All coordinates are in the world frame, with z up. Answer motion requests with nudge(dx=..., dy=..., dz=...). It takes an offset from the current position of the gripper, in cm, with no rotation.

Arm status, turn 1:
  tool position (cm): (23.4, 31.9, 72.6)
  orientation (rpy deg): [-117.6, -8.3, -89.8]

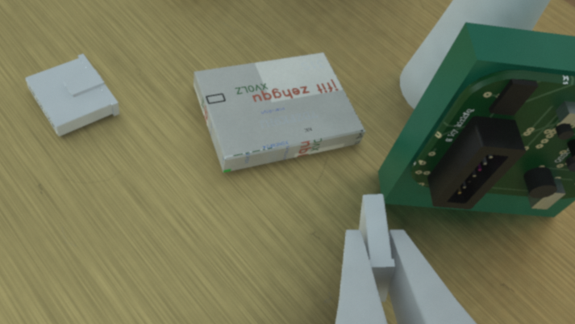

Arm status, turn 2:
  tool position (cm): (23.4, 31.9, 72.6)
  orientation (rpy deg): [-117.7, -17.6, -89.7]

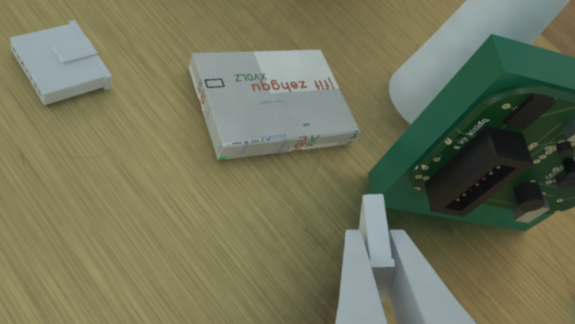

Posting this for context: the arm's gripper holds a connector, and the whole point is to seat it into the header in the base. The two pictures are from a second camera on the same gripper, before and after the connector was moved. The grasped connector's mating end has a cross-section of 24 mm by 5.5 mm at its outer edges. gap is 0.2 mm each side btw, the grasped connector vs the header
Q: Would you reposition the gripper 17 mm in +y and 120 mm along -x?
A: nudge(dx=-12.0, dy=1.7, dz=0.0)
